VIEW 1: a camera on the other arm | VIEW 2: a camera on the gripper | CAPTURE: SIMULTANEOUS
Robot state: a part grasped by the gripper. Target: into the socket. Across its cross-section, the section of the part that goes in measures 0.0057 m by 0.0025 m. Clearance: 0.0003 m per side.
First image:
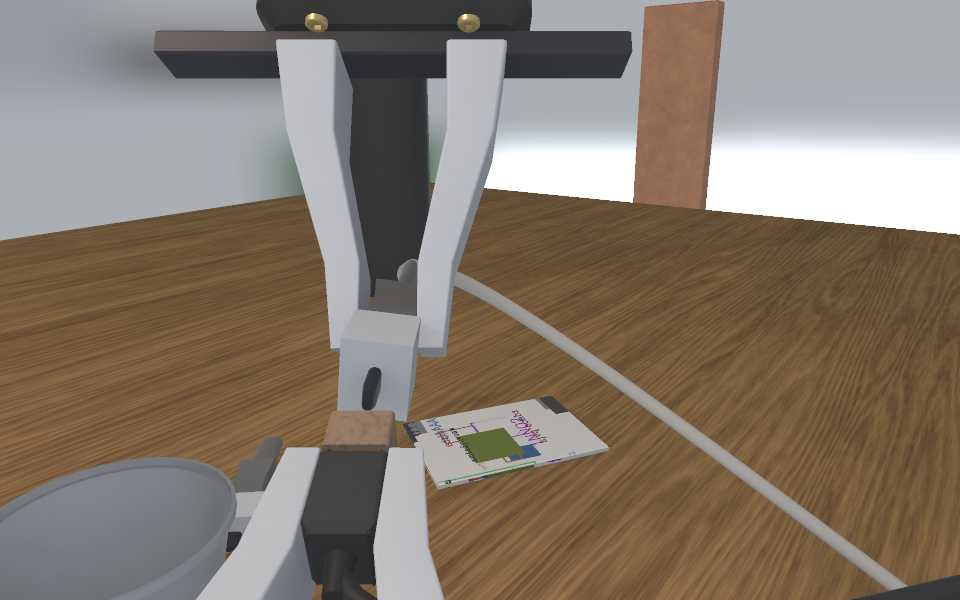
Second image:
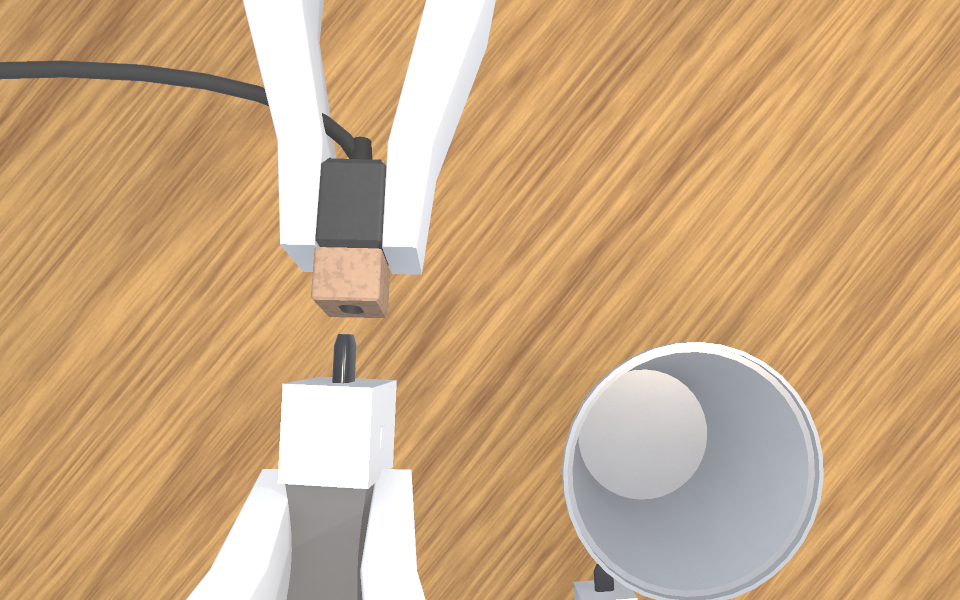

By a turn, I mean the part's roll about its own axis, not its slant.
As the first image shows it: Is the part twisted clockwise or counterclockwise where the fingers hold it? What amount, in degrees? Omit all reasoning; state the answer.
6.9° clockwise
